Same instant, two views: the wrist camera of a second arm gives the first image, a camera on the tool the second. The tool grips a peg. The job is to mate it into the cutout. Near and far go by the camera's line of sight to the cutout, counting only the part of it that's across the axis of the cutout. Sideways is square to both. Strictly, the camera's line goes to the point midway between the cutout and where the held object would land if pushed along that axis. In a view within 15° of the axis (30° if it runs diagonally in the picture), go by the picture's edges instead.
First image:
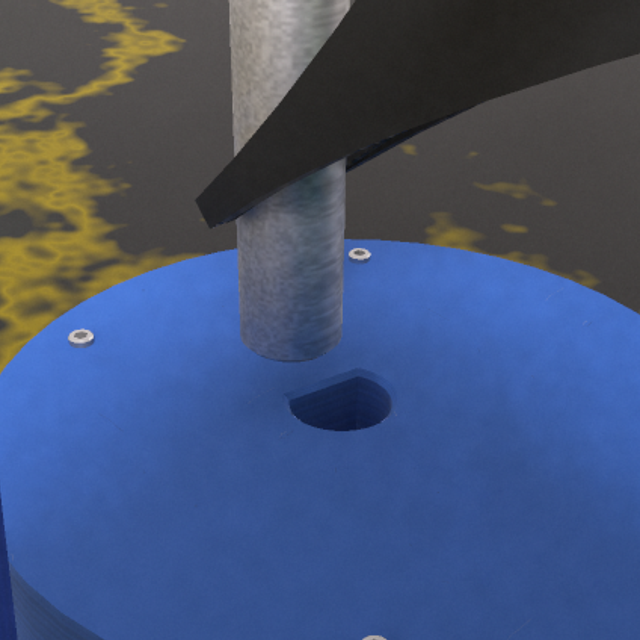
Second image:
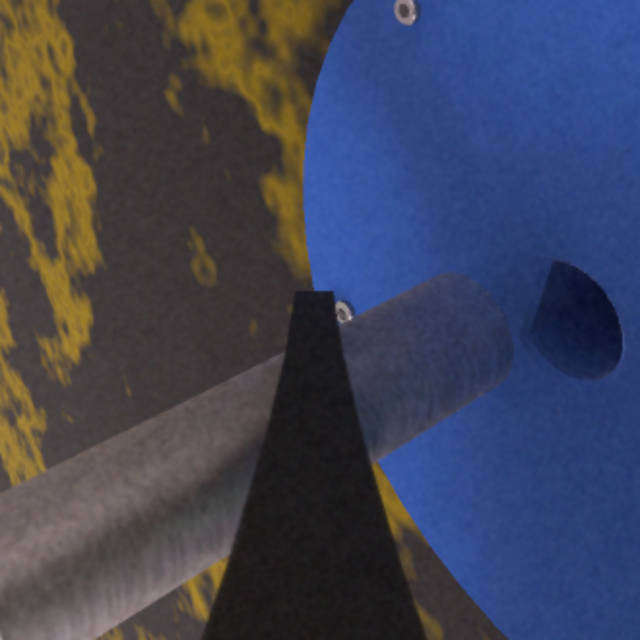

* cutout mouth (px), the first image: (340, 397)
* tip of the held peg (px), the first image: (291, 338)
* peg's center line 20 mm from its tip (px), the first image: (290, 215)
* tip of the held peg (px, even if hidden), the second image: (471, 326)
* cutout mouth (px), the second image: (564, 323)
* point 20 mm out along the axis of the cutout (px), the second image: (455, 389)
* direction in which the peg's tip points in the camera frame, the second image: [0.76, -0.22, 0.61]
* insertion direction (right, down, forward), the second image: [0.76, -0.22, 0.61]
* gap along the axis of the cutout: 7 mm
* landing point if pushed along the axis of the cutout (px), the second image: (508, 306)
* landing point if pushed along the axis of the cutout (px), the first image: (291, 379)

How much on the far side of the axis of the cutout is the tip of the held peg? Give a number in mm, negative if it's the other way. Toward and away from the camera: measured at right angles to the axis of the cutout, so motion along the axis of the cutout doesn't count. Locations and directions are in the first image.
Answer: 5

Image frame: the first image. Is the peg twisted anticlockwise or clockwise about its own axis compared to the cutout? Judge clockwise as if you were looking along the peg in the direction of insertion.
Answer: anticlockwise

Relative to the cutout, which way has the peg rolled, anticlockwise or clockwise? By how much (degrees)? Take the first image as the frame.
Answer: 12 deg anticlockwise

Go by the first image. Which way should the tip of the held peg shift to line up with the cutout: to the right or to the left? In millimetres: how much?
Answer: 8 mm right

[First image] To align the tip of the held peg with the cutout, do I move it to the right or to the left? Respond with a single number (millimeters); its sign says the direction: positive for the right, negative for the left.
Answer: 8

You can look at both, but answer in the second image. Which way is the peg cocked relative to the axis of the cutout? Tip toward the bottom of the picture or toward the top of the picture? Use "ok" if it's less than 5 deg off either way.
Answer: ok
